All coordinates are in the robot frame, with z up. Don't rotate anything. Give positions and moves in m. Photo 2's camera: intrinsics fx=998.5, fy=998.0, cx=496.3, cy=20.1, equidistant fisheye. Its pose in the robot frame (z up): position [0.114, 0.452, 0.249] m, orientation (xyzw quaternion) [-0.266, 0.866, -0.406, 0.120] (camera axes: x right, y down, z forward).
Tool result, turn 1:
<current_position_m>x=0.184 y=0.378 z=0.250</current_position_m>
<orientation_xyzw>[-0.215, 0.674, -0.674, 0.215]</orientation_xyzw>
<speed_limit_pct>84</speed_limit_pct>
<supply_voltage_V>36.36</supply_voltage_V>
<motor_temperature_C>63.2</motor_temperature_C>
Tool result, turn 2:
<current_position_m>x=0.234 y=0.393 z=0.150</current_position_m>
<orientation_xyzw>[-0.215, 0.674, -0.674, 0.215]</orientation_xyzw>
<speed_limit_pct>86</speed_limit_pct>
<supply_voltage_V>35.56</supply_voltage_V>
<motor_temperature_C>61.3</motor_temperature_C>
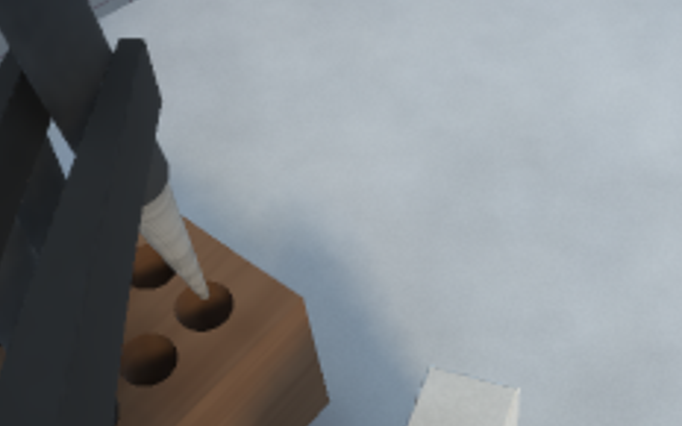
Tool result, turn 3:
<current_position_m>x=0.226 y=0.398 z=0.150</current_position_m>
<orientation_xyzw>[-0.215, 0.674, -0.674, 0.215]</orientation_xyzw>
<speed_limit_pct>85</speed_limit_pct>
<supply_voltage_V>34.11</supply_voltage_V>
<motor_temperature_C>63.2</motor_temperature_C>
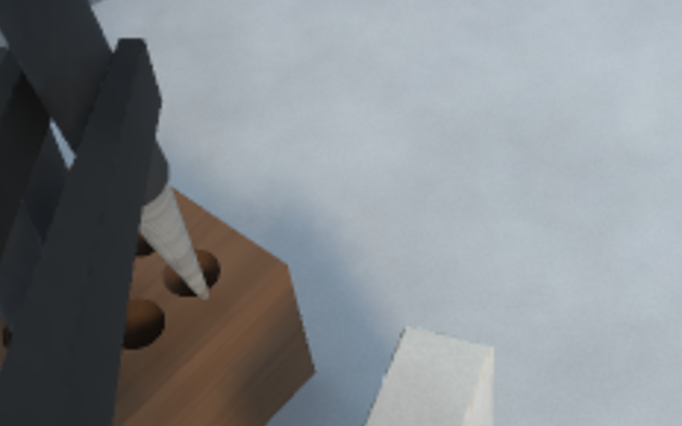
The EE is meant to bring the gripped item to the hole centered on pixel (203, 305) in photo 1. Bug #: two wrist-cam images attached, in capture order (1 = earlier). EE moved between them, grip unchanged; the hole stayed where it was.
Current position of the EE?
x=0.226 y=0.398 z=0.150
